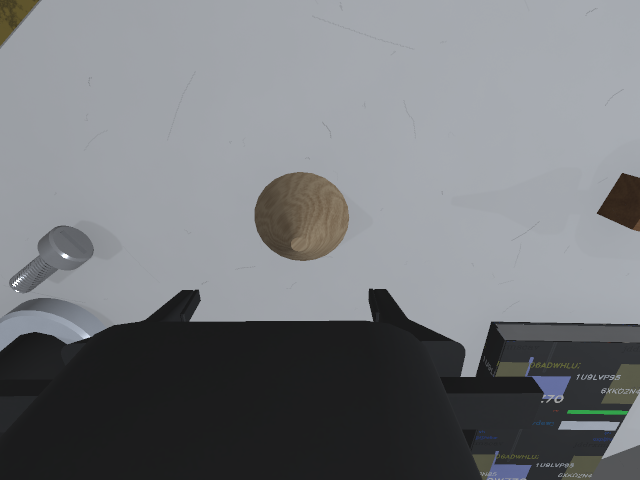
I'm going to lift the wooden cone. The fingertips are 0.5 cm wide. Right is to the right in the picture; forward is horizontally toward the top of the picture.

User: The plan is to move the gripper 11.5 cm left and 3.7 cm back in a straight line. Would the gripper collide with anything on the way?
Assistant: No.
